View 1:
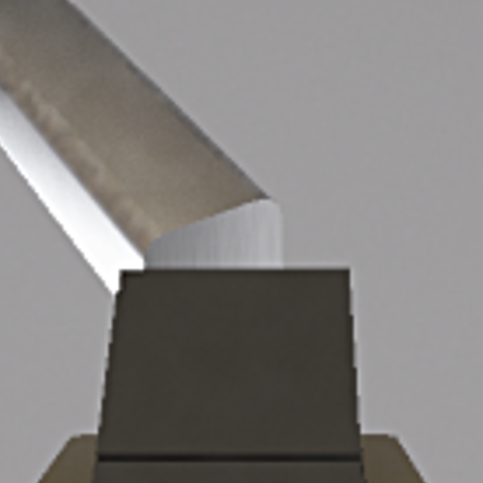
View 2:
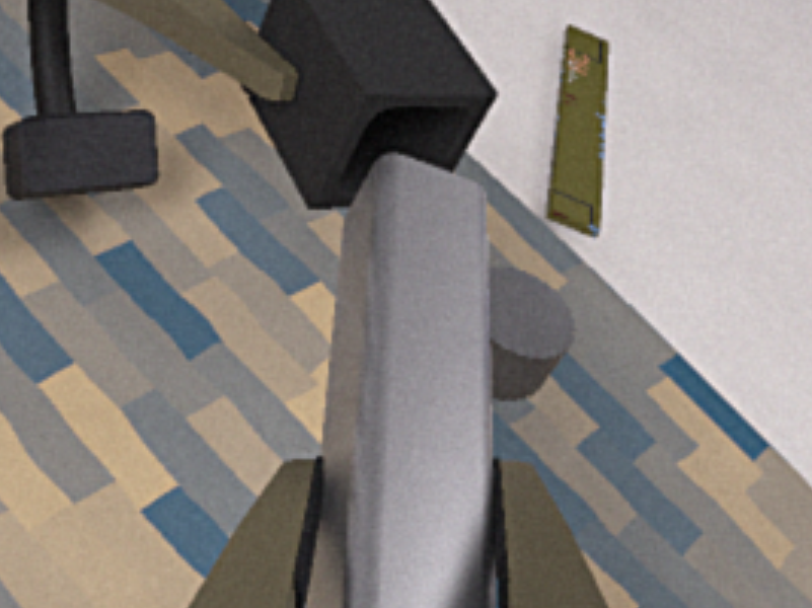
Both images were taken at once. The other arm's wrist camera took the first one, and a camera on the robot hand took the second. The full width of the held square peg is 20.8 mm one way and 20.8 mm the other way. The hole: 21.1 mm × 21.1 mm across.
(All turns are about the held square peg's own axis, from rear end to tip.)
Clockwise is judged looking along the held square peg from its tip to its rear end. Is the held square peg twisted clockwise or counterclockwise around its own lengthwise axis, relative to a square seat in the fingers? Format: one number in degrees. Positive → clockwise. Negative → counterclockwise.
-25
